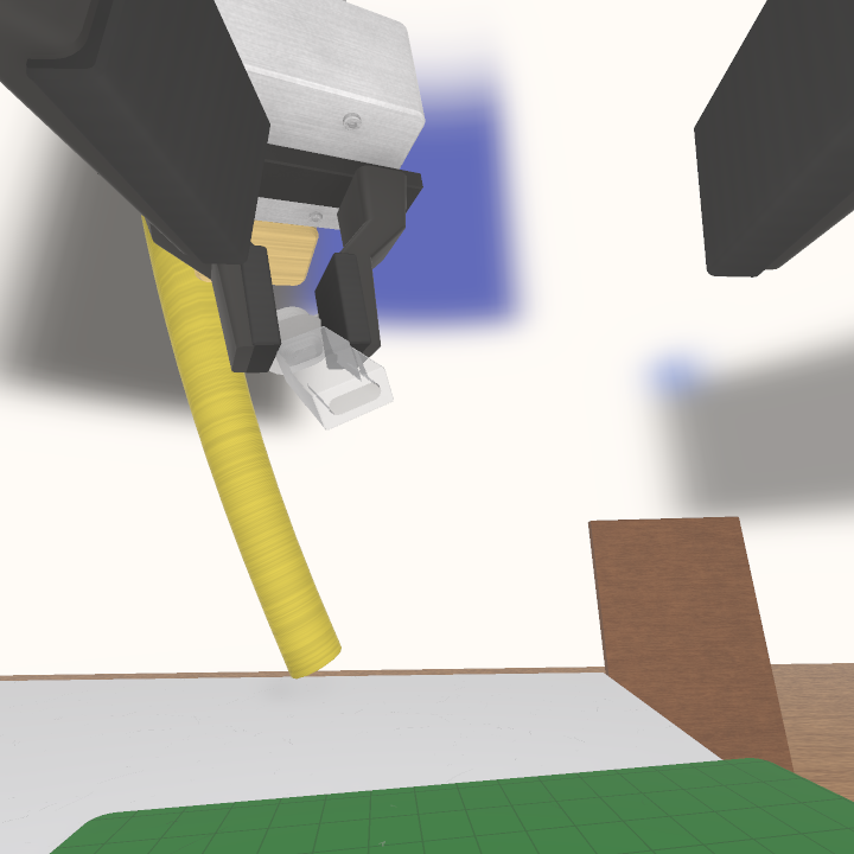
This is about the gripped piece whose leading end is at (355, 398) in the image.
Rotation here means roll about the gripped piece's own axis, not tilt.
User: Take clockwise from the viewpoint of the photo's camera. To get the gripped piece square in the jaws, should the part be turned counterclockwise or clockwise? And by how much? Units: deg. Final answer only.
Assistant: 19° clockwise
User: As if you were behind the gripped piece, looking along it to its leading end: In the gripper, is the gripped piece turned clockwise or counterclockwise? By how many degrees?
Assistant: 19° clockwise
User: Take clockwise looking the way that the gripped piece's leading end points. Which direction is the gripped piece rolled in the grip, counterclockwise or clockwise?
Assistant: clockwise
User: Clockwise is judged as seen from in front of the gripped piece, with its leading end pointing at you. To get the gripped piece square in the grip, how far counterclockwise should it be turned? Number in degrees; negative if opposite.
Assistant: -19
